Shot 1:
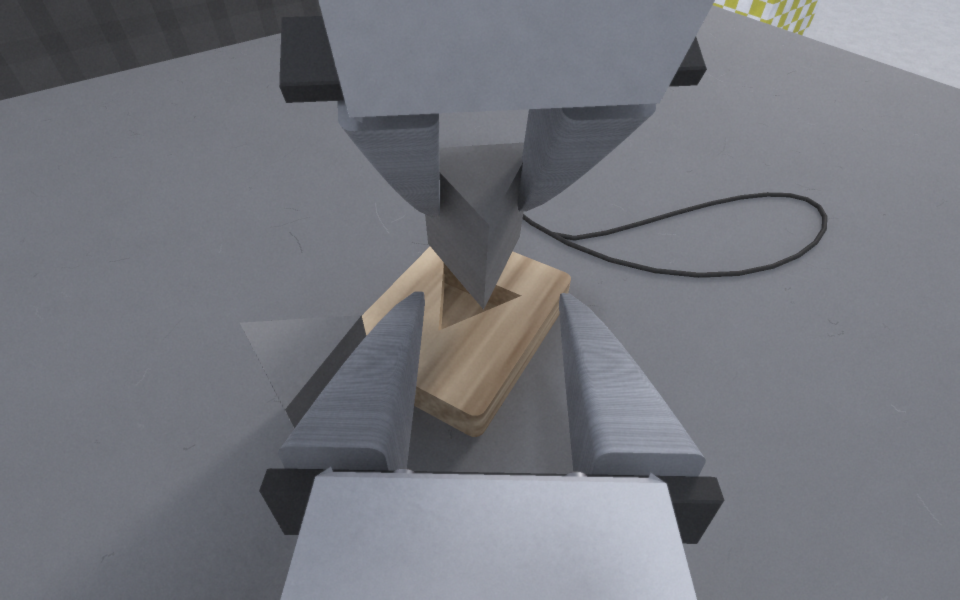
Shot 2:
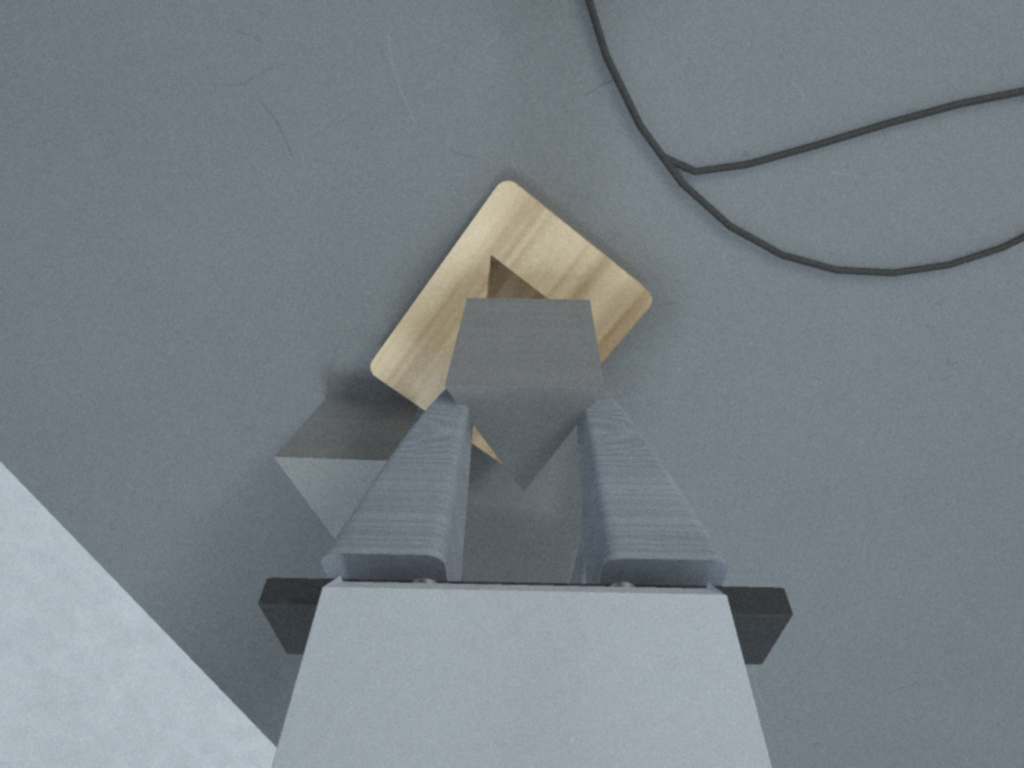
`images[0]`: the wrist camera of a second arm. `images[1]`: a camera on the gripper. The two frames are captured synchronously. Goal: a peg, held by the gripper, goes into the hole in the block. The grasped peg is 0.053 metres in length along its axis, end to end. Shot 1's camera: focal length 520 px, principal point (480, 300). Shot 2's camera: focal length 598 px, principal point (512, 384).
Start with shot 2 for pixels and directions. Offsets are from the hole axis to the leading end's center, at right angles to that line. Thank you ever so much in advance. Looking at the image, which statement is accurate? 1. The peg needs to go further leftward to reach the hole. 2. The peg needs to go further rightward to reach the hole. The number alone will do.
1

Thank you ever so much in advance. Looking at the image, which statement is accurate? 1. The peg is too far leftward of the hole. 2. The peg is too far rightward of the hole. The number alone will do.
2

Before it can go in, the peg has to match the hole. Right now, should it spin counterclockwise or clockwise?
clockwise

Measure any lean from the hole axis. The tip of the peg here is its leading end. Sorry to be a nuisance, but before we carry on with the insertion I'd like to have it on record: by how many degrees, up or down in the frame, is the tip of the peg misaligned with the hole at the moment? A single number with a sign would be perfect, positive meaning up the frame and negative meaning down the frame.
+12°

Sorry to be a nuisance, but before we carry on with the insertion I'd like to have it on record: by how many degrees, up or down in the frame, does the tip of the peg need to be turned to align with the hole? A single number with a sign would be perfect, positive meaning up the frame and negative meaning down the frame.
-12°
